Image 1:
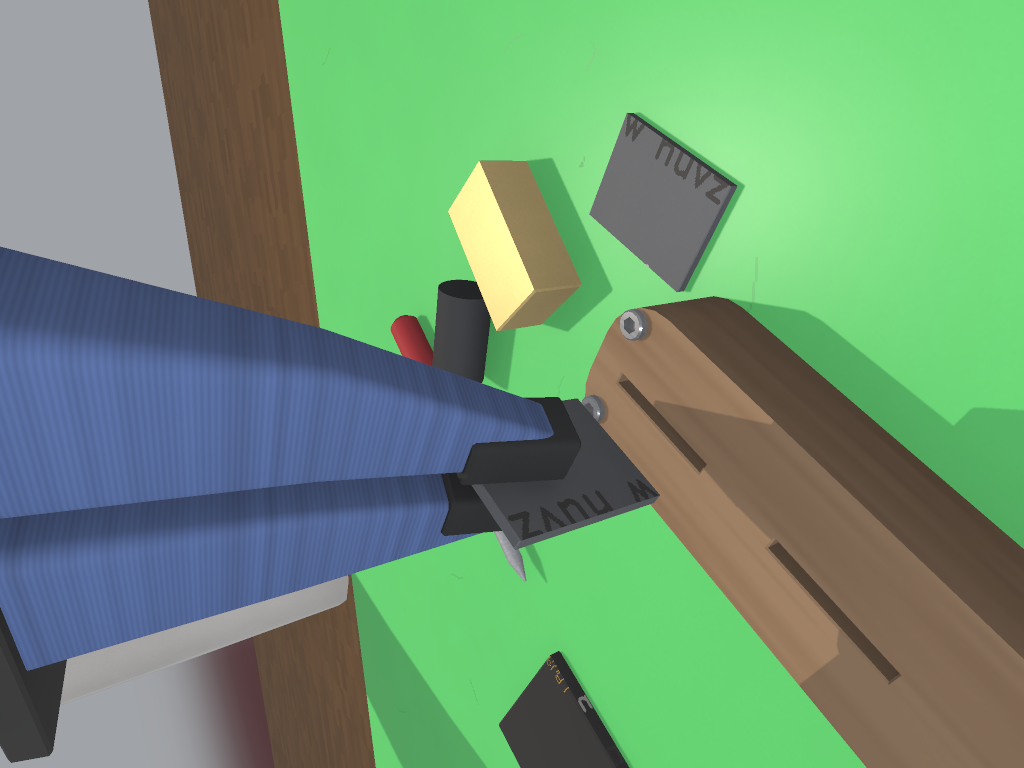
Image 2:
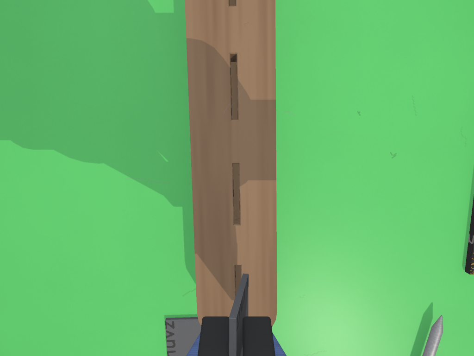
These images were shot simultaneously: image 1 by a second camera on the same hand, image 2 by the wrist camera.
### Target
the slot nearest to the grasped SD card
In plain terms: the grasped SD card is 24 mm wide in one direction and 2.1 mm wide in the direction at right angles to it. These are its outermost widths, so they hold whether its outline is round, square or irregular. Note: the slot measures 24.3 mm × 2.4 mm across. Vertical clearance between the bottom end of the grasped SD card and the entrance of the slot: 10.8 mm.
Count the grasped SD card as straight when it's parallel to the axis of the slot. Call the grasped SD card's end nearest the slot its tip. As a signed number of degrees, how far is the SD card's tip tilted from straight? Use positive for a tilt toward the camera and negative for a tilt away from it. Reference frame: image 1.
-8°

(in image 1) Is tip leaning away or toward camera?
away

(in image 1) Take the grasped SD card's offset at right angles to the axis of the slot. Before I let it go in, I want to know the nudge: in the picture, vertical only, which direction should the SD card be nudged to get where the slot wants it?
Up

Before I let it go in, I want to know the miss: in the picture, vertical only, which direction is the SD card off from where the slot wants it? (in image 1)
Down

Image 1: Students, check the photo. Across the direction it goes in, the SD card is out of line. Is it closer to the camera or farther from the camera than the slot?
Farther

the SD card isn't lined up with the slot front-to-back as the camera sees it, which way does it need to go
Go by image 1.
forward, toward the camera

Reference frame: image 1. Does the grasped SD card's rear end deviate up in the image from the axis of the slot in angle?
Yes

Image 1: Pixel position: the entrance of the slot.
[658, 421]

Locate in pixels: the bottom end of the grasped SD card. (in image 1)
[614, 448]

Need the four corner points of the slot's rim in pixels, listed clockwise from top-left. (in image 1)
[621, 373], [704, 464], [698, 473], [617, 382]

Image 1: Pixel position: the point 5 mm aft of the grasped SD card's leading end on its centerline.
[595, 452]

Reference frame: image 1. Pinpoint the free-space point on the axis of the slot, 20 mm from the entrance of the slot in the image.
[576, 444]

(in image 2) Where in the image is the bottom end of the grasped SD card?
[245, 304]

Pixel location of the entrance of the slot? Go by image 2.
[238, 293]

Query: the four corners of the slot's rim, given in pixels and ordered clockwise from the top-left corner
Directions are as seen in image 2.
[234, 265], [240, 265], [242, 321], [236, 321]

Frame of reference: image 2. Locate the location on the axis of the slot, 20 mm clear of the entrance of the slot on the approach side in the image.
[238, 321]

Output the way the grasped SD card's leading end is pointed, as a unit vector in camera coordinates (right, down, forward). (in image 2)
[0.14, -0.09, 0.99]

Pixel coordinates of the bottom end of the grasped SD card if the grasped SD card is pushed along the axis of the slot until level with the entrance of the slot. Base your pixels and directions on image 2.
[244, 290]

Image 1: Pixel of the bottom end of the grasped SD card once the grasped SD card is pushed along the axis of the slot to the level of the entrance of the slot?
[656, 435]
